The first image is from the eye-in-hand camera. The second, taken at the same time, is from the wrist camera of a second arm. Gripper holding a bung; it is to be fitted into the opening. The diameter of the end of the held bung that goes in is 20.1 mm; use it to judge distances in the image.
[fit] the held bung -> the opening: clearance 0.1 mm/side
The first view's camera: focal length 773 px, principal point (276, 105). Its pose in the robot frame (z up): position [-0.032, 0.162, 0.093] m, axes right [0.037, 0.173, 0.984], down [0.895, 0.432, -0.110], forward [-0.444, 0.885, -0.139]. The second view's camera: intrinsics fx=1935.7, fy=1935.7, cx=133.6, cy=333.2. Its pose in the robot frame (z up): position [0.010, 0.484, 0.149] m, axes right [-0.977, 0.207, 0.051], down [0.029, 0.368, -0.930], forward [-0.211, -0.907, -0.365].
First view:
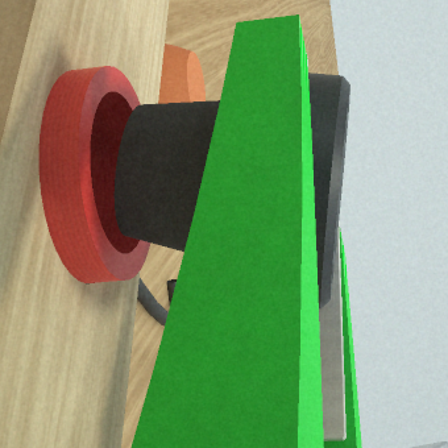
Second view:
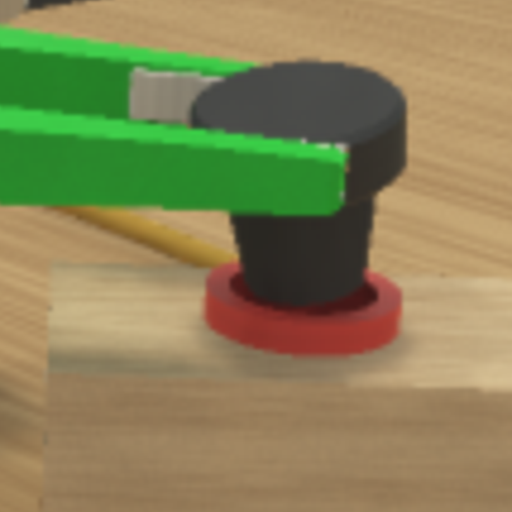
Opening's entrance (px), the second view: (303, 288)
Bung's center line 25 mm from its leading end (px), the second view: (296, 105)
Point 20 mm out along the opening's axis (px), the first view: (278, 155)
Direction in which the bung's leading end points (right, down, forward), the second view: [0.09, 0.86, 0.50]
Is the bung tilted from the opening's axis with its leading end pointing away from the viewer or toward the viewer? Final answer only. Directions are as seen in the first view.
Toward
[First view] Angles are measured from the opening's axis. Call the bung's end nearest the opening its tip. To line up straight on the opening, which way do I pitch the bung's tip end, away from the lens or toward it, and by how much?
Away from the lens, 3°
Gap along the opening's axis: 1.8 mm
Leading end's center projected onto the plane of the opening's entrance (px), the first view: (121, 171)
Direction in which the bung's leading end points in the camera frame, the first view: [-0.99, -0.09, 0.10]
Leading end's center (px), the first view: (135, 169)
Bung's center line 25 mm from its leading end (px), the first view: (334, 190)
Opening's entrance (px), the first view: (121, 171)
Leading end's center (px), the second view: (305, 275)
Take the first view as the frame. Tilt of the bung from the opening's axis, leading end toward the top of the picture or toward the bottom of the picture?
Up
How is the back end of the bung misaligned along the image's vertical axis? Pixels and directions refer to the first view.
Tilted down
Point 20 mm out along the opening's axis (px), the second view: (316, 146)
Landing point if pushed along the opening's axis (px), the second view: (303, 287)
